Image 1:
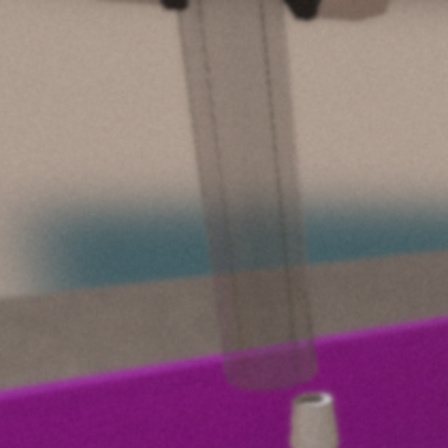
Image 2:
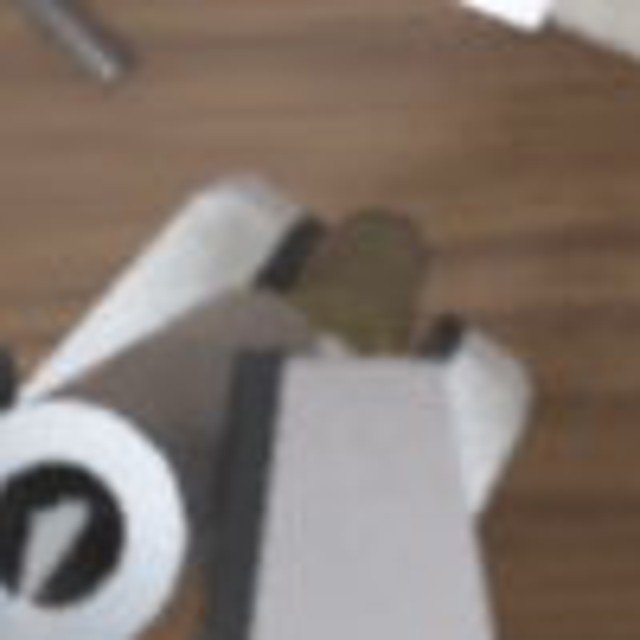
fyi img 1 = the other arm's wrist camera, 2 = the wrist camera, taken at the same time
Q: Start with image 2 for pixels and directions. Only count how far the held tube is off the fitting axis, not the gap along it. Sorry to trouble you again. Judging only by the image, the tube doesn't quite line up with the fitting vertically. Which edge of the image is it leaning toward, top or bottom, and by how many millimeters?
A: Top, 3.2 mm
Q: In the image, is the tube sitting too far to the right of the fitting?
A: No
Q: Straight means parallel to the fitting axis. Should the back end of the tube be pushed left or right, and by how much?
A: Right, 1.7°
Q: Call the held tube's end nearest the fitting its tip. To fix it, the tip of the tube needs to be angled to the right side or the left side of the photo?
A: It needs to be angled to the left side.
